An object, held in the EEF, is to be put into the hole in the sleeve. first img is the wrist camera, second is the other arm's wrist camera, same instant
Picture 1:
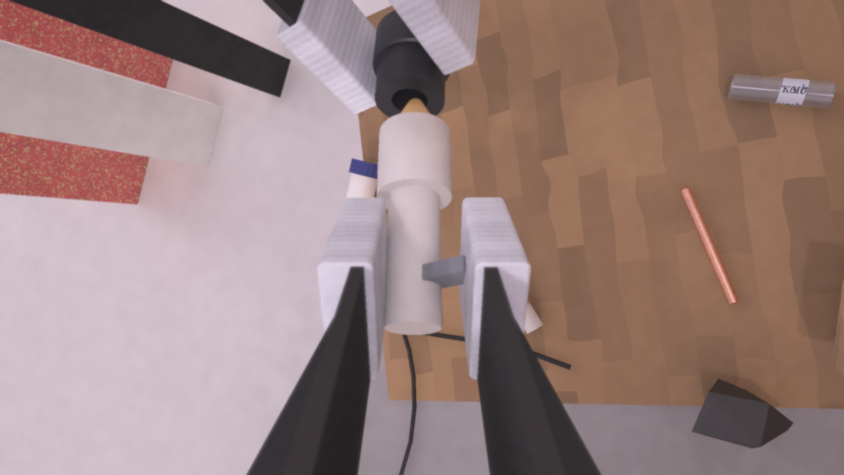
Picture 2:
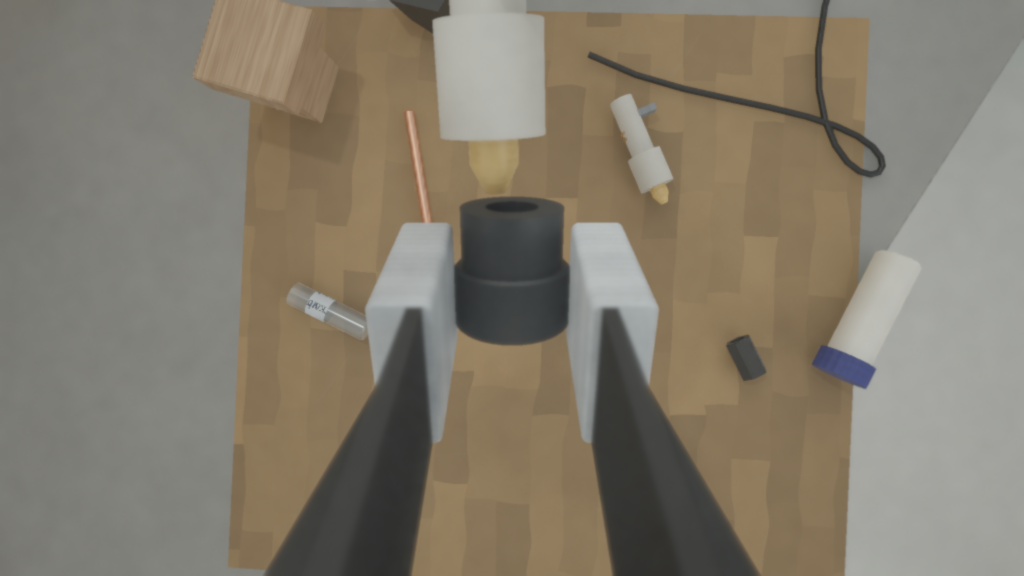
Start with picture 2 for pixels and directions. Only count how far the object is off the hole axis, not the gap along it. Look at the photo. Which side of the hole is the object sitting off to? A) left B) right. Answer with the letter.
A
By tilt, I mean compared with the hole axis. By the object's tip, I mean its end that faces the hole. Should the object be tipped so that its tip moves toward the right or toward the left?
Its tip should move toward the left.
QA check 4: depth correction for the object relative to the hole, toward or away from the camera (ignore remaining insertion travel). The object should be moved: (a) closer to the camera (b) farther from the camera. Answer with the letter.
b
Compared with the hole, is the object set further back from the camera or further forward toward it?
Further forward
